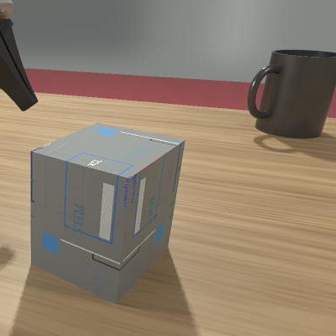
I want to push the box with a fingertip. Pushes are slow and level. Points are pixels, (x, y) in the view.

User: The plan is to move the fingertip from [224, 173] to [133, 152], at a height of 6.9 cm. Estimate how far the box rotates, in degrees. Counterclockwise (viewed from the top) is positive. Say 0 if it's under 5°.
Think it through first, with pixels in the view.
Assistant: In the view, it goes mostly left.
The center of mass is at [105, 203]. Projected to the push's height, it's at [108, 167].
The push's line passes above the center of mass.
Pushing left, above the center of mass, turns it counterclockwise.
Answer: 46
